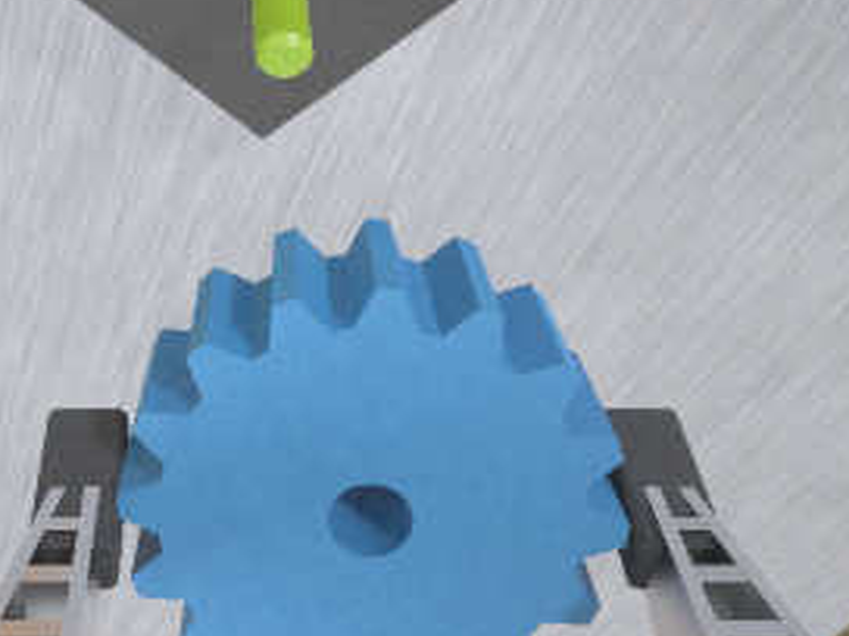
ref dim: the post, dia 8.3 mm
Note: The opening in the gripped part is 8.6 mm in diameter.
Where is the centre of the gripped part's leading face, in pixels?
x=360, y=425

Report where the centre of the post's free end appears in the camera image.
x=284, y=60

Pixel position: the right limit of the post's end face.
x=304, y=58

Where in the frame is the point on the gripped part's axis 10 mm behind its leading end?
x=365, y=477

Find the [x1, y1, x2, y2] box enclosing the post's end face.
[264, 44, 304, 76]

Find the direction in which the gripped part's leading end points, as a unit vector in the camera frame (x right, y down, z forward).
[0.05, -0.30, 0.95]

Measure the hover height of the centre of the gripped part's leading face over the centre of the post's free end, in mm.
54.6

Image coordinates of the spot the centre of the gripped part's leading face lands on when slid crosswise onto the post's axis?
x=313, y=374

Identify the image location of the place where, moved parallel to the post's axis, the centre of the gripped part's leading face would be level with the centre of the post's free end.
x=321, y=111

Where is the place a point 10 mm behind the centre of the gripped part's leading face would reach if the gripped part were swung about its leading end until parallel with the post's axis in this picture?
x=370, y=505

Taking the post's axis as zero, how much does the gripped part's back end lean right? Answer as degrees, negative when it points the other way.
-1

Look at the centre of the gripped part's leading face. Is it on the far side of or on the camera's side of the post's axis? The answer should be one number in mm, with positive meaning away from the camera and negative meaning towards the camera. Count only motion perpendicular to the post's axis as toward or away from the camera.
10.6

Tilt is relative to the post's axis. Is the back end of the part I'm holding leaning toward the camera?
Yes.

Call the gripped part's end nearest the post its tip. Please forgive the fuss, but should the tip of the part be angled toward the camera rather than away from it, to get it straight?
Yes

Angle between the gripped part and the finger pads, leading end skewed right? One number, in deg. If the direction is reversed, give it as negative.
3
